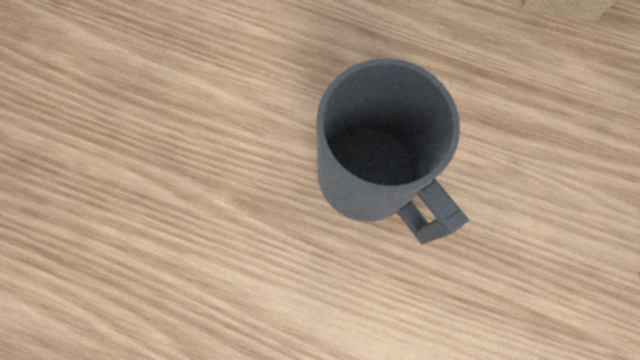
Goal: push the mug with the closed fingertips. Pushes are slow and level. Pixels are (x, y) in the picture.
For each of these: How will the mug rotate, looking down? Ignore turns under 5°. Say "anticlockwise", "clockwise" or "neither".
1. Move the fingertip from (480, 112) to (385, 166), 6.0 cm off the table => clockwise
